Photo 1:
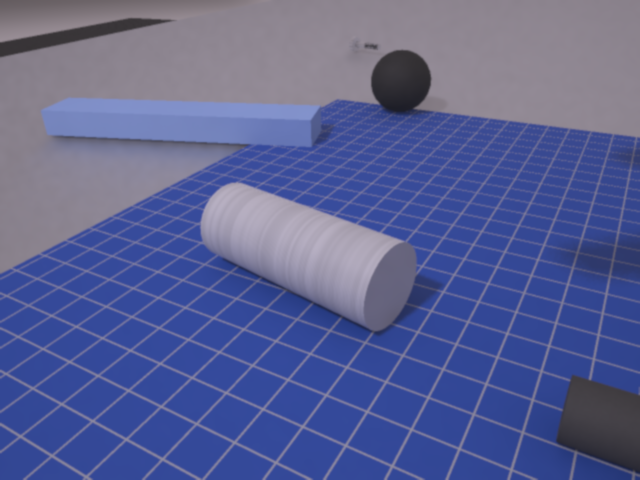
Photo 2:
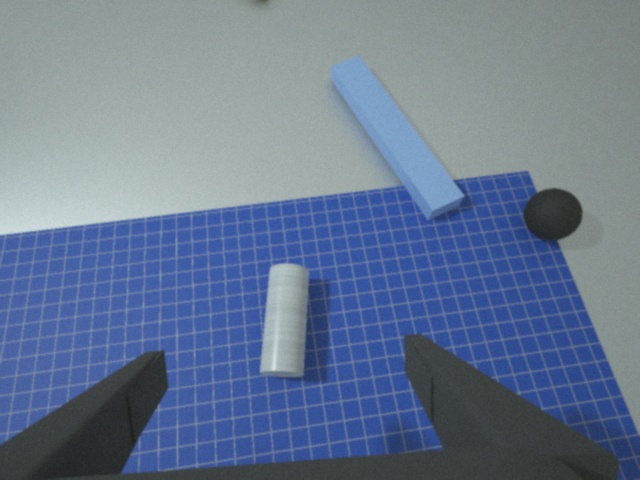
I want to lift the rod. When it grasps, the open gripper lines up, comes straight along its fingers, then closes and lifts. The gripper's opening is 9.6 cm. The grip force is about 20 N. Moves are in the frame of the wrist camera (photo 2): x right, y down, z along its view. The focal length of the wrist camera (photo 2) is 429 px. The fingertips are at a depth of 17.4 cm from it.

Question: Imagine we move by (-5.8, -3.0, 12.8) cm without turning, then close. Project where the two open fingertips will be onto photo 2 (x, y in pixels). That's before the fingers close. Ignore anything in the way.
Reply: (149, 270) and (286, 262)

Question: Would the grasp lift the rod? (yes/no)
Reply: no
